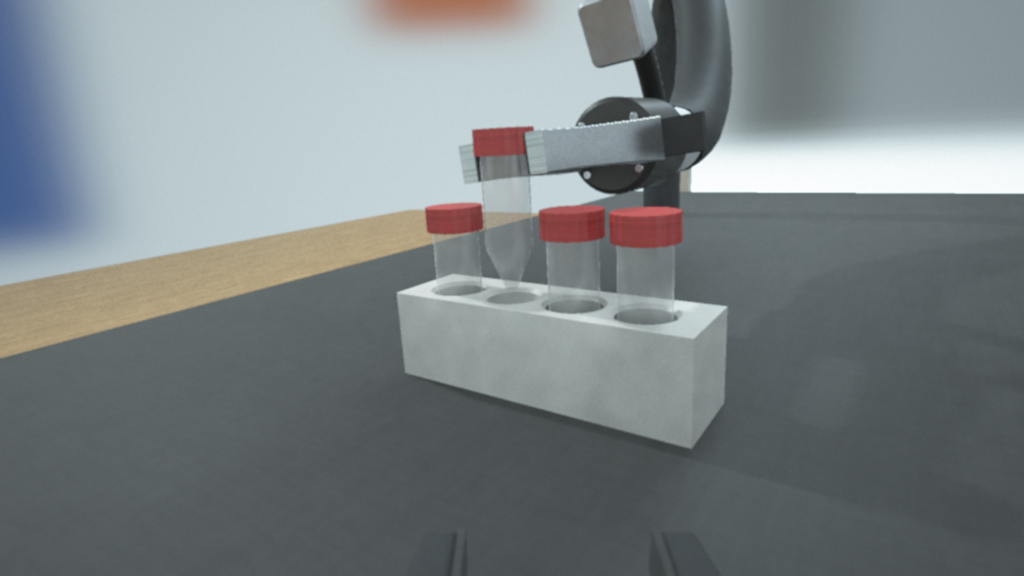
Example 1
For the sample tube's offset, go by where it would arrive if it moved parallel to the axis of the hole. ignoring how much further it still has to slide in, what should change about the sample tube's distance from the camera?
make it closer
